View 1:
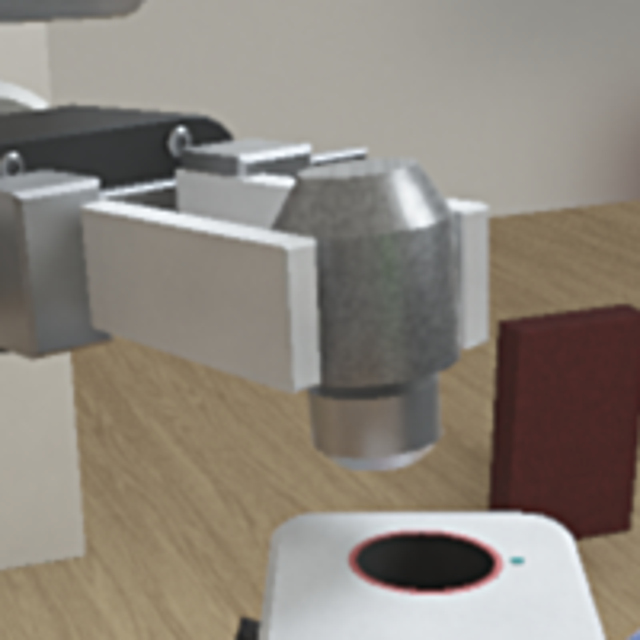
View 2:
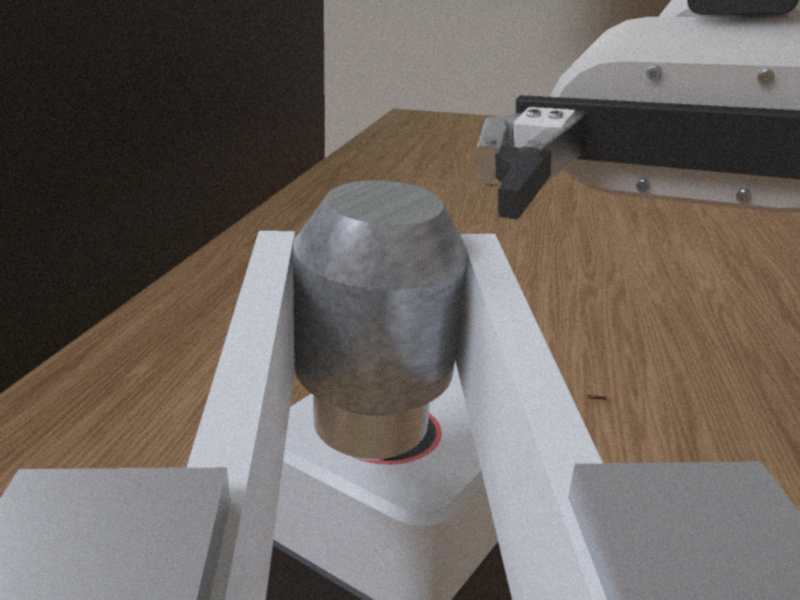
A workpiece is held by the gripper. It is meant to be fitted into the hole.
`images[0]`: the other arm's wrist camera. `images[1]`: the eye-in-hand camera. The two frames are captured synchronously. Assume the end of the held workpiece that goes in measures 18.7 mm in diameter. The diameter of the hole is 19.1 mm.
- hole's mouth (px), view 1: (425,560)
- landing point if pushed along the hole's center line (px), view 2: (368,481)
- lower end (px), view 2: (369,432)

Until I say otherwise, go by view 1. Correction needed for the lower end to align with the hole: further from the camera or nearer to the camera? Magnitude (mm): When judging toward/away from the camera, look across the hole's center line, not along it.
13.9 mm nearer
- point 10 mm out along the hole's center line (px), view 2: (388,385)
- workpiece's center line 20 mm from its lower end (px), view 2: (376,330)

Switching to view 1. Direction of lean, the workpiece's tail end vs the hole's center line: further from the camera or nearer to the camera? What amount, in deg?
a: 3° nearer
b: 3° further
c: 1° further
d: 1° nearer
b

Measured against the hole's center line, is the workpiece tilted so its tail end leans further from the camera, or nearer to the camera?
further

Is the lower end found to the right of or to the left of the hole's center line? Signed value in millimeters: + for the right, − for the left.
-7.0

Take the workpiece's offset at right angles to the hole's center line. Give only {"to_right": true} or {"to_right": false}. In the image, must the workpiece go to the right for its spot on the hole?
{"to_right": true}
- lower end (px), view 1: (377,455)
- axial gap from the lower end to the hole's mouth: 10.0 mm
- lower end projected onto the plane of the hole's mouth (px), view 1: (376,519)
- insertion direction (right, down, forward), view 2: [-0.04, 0.91, 0.41]

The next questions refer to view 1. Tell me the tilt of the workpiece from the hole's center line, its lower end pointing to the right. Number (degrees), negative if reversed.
5

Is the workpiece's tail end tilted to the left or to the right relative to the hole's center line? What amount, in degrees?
5° left
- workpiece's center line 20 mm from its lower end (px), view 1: (368,320)
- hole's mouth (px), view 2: (386,430)
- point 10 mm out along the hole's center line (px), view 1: (427,494)
